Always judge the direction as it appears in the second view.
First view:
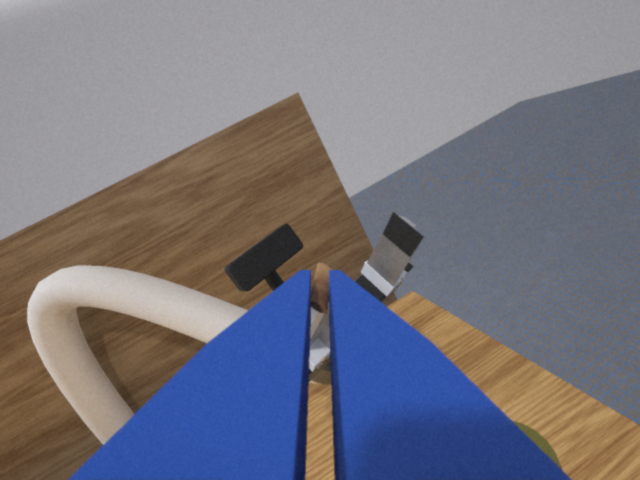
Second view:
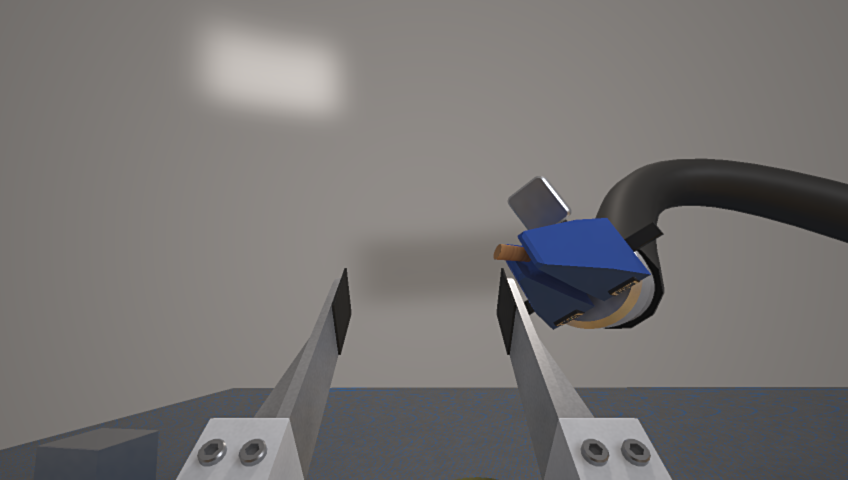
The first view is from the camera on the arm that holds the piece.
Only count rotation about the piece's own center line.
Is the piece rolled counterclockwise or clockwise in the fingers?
counterclockwise
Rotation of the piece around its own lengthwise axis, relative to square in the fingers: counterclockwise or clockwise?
counterclockwise
